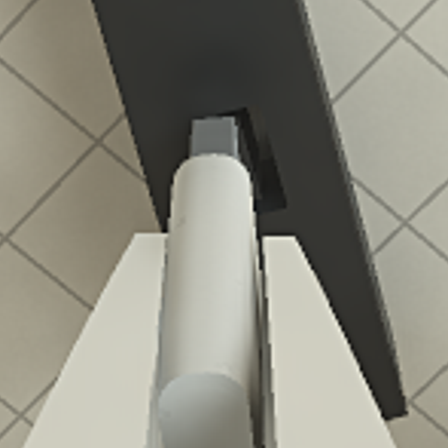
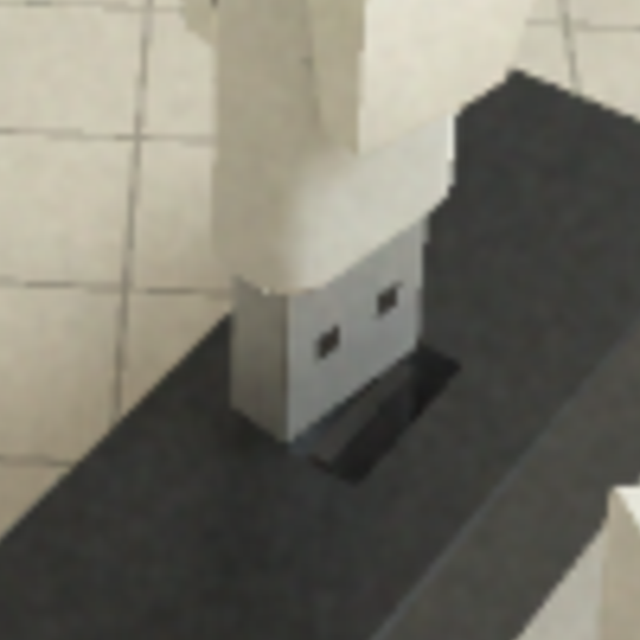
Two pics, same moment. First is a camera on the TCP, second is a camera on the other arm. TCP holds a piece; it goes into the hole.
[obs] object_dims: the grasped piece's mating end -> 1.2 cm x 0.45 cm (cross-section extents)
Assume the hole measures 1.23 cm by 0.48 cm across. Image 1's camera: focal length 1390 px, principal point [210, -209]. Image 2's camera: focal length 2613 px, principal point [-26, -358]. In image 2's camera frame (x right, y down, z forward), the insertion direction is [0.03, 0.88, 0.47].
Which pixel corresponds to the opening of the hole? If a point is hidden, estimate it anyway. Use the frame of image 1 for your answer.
[252, 161]
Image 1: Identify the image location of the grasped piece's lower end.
[218, 169]
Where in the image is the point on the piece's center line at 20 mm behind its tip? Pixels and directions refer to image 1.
[215, 273]
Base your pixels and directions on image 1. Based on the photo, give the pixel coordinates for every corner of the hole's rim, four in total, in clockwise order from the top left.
[215, 114], [259, 104], [288, 207], [245, 218]
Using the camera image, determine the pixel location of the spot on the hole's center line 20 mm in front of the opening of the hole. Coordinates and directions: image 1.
[255, 265]
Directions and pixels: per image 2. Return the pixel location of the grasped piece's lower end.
[324, 376]
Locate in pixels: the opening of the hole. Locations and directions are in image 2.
[376, 406]
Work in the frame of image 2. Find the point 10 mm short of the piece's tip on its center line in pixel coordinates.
[330, 245]
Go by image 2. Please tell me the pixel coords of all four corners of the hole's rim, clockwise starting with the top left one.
[395, 331], [464, 365], [356, 487], [285, 449]
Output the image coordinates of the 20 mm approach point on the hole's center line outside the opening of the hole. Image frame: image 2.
[393, 136]
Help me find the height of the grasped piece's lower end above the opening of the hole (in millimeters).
0.2
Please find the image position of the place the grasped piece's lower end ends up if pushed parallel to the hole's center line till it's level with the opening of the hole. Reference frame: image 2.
[324, 378]
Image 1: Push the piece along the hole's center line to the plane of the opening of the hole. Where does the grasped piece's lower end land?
[218, 168]
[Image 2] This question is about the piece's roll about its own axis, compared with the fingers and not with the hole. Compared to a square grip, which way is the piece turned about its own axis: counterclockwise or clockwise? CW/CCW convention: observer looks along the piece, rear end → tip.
Counterclockwise
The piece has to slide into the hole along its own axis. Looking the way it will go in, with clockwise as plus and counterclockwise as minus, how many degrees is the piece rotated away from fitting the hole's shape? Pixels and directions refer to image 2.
+9°
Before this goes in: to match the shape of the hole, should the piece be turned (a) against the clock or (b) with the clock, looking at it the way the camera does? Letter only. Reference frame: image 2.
a
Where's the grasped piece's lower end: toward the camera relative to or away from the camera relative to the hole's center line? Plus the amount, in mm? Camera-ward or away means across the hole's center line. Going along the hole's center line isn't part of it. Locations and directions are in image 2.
1.9 mm away
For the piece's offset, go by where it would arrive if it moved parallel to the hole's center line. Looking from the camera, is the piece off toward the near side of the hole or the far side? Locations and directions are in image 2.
Far side
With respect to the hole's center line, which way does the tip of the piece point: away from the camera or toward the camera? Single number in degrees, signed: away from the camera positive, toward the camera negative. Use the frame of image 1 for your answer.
0
